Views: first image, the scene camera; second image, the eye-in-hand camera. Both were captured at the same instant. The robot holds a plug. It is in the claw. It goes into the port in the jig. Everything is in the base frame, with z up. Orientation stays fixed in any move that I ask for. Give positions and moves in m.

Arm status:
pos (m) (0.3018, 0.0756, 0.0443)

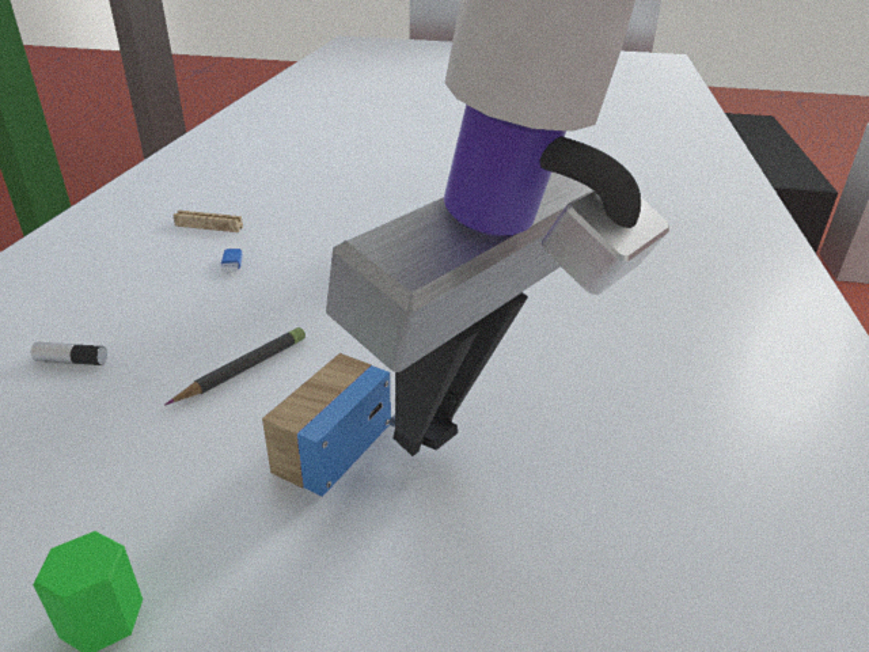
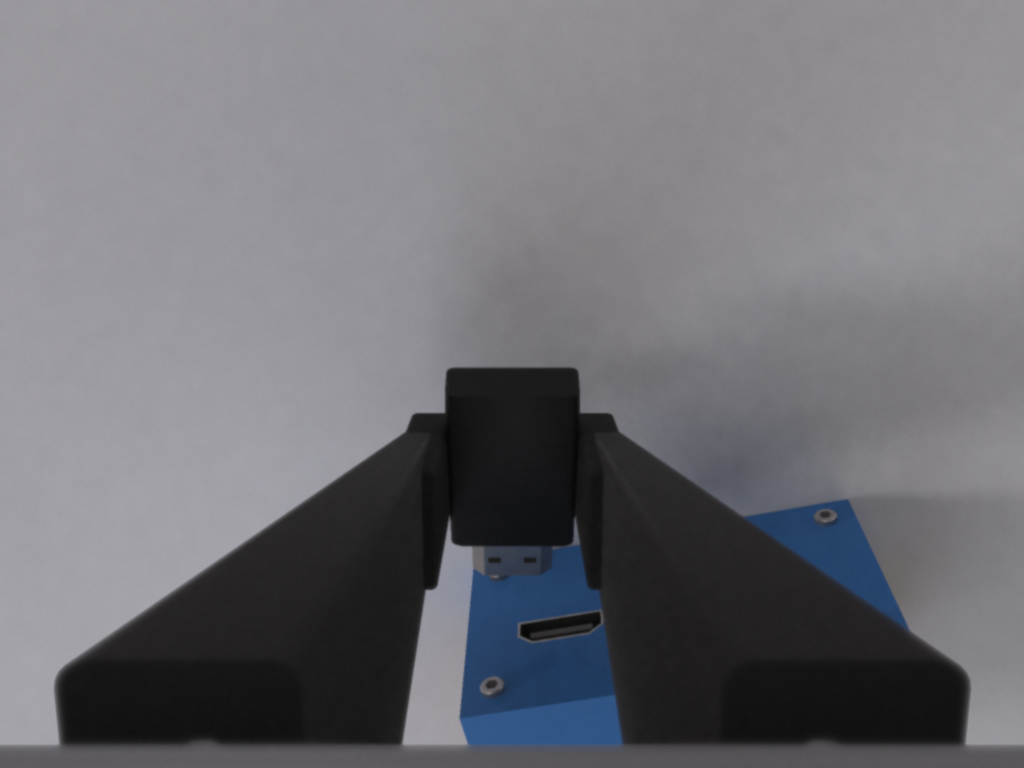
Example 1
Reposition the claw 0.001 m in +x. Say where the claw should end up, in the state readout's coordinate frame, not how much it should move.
(0.3028, 0.0756, 0.0443)
